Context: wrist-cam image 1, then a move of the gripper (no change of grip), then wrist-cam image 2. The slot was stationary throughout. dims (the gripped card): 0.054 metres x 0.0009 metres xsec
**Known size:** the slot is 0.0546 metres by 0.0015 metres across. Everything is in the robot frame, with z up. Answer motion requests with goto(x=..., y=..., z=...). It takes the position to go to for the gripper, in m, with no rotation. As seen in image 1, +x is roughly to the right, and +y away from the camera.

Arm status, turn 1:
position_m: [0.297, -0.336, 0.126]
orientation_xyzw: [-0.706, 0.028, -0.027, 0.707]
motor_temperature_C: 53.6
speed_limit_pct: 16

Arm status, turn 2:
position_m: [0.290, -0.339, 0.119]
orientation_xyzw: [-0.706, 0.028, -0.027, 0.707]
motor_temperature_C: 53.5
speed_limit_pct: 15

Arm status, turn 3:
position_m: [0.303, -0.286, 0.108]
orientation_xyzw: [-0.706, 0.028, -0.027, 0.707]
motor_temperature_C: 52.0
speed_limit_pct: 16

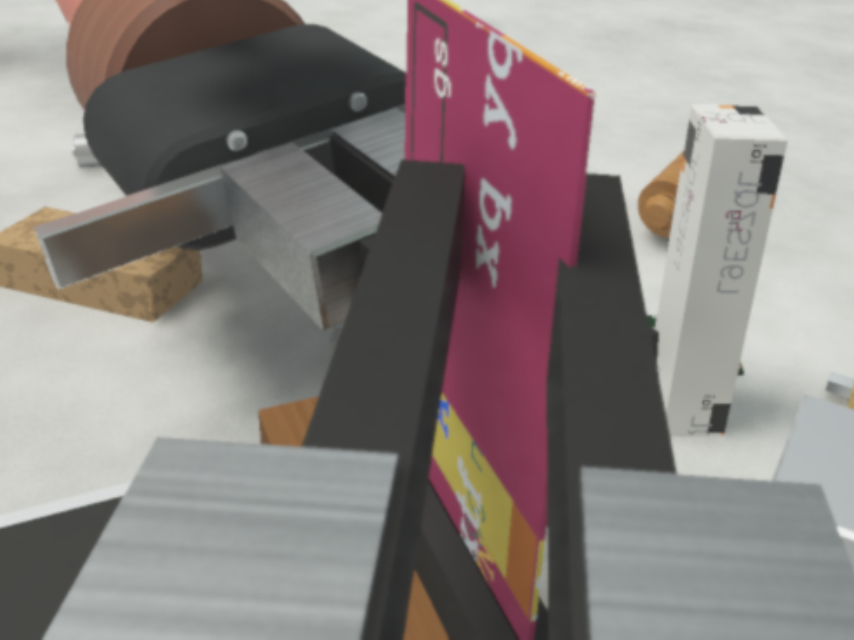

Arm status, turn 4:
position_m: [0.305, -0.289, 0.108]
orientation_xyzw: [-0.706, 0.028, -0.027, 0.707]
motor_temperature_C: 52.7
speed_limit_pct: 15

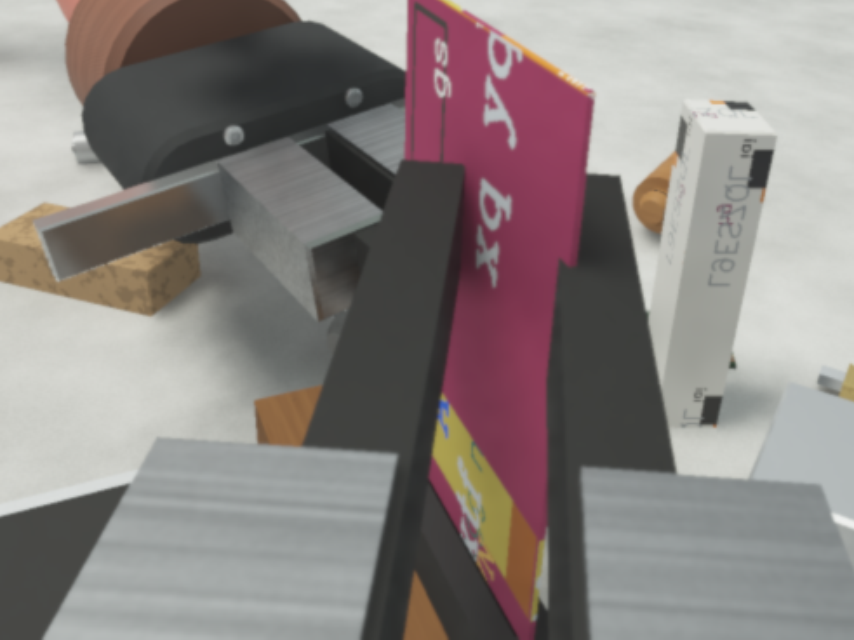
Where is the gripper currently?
[0.305, -0.289, 0.108]
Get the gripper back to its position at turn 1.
goto(x=0.297, y=-0.336, z=0.126)
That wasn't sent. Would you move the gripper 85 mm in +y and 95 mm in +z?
goto(x=0.305, y=-0.204, z=0.203)
